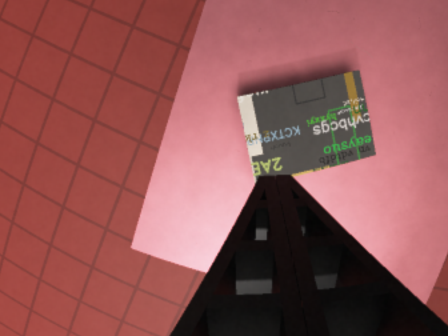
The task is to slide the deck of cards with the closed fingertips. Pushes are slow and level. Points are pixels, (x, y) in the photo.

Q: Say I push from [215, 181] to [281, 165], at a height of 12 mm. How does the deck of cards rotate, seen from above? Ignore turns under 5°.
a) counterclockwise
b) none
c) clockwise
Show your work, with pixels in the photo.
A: In the photo, it goes mostly right.
The center of mass is at [306, 126].
The push's line passes below the center of mass.
Pushing right, below the center of mass, turns it counterclockwise.
Answer: a
